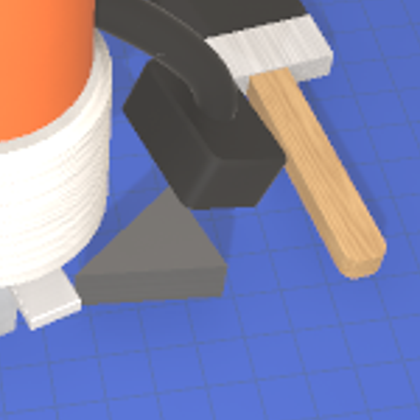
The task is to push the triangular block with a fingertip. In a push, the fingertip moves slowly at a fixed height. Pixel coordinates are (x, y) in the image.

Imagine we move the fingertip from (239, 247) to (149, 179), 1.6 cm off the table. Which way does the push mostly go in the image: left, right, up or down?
left

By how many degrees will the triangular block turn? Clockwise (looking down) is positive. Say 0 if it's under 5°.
-14
